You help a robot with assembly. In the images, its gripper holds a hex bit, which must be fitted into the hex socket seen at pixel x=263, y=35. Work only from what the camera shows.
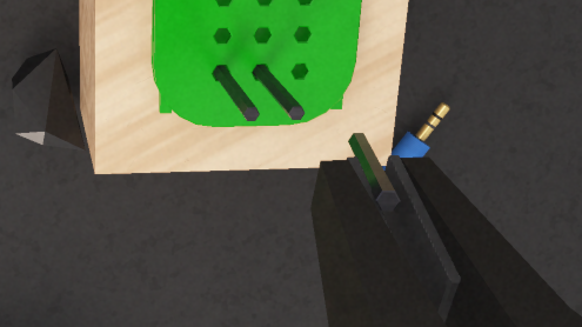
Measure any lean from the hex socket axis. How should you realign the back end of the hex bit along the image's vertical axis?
Tilt it down
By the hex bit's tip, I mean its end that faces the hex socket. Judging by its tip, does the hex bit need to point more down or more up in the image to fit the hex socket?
up
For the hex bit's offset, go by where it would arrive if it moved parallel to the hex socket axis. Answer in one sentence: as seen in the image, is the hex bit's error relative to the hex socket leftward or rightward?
Its error is rightward.
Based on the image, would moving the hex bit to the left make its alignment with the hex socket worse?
No
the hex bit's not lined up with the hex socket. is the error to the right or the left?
to the right
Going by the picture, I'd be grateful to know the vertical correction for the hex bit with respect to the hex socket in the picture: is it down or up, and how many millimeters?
Up, 4 mm
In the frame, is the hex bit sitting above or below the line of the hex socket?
Below
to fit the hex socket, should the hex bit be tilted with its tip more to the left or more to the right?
left
